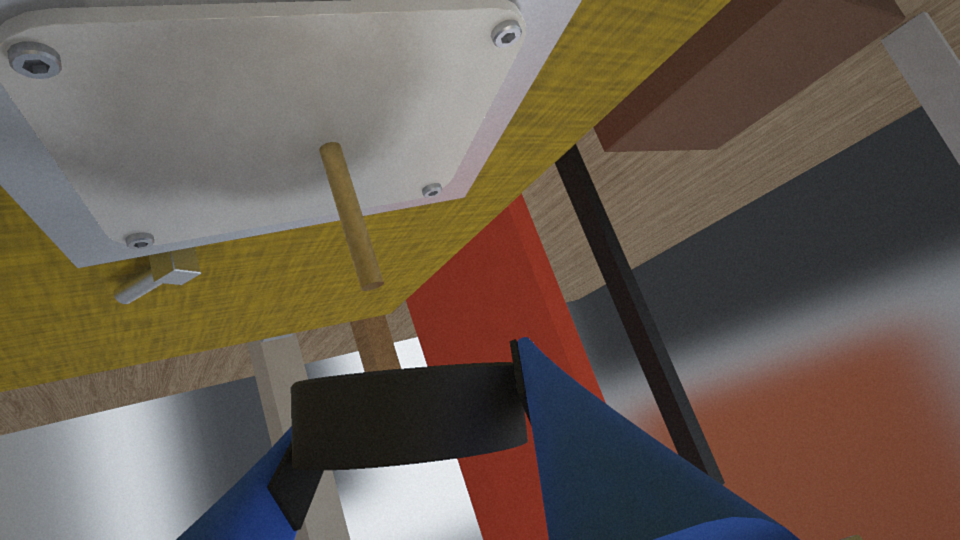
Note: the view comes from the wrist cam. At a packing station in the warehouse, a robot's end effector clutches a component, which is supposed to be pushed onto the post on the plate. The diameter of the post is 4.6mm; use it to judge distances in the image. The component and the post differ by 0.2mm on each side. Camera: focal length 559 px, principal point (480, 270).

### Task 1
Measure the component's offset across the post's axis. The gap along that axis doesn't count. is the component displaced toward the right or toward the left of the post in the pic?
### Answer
toward the right
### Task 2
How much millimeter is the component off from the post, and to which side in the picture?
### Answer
1.7 mm to the right
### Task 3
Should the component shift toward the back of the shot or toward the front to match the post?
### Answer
Toward the front
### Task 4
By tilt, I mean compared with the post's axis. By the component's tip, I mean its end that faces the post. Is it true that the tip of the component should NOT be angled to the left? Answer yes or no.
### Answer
no
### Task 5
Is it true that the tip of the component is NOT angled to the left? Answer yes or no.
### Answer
yes
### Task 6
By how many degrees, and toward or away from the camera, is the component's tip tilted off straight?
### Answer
5 degrees, toward the camera.
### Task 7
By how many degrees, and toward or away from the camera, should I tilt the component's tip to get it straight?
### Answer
5 degrees, away from the camera.
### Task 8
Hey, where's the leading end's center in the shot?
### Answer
(408, 373)
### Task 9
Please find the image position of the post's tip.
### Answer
(372, 286)
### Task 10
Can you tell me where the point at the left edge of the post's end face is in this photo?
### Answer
(361, 289)
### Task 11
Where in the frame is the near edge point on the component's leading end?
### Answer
(404, 367)
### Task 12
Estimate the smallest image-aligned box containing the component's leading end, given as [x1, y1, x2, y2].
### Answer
[291, 361, 519, 384]
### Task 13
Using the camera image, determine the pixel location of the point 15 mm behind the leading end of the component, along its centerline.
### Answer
(412, 443)
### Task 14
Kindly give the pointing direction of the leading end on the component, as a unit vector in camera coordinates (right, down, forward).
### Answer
[-0.09, -0.97, 0.21]
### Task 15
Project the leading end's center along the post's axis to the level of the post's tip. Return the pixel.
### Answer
(387, 305)
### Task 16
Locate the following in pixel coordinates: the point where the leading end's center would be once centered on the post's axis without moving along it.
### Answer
(397, 365)
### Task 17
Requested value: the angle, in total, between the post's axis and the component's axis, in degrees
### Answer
14 degrees
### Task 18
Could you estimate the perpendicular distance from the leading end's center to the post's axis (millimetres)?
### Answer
18.3 mm
